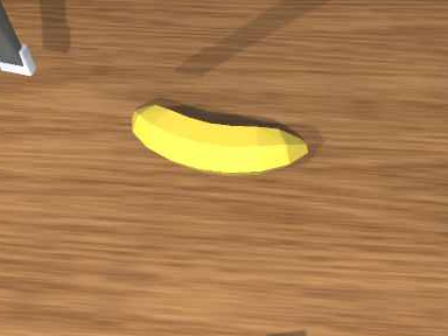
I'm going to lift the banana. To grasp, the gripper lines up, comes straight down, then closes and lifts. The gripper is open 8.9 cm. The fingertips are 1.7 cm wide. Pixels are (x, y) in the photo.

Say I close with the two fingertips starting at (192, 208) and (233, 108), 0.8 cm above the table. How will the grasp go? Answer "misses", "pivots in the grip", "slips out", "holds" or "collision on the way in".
holds
